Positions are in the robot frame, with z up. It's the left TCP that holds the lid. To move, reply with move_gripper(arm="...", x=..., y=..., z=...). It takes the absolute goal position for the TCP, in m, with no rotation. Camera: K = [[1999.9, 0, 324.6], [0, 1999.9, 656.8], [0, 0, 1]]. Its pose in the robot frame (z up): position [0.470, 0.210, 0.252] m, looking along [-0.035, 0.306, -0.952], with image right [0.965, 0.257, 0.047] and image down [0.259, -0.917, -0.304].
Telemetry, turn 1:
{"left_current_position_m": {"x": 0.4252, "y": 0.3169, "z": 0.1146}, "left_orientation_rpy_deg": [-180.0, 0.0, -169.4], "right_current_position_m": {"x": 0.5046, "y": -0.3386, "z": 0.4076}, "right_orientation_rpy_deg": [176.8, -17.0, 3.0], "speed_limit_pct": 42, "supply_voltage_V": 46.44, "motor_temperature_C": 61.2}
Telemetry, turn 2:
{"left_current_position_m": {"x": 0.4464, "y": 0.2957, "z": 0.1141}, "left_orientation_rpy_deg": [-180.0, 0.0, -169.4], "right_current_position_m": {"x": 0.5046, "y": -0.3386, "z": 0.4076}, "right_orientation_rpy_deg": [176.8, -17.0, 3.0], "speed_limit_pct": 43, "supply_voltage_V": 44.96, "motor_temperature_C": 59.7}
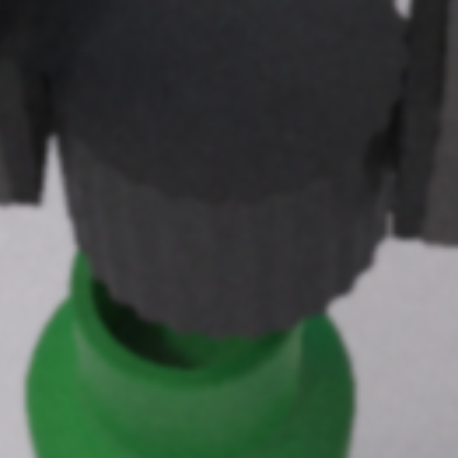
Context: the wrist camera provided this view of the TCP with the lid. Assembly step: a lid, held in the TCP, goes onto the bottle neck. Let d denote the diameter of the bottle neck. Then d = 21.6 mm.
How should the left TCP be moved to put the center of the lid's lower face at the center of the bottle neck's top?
move_gripper(arm="left", x=0.4425, y=0.2952, z=0.0976)

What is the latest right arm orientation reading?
[176.8, -17.0, 3.0]

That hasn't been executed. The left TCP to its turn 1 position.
move_gripper(arm="left", x=0.4252, y=0.3169, z=0.1146)

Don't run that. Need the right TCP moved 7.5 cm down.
move_gripper(arm="right", x=0.5046, y=-0.3386, z=0.3326)
